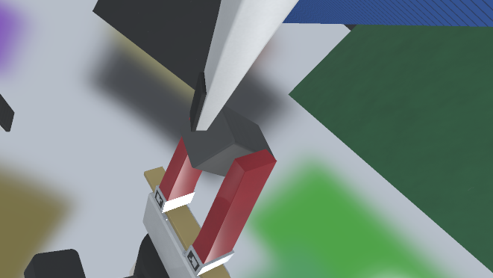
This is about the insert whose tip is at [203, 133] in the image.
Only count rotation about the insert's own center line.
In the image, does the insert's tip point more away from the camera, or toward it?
Toward
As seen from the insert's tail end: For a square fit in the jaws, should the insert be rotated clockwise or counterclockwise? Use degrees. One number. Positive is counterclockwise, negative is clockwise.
-15.1
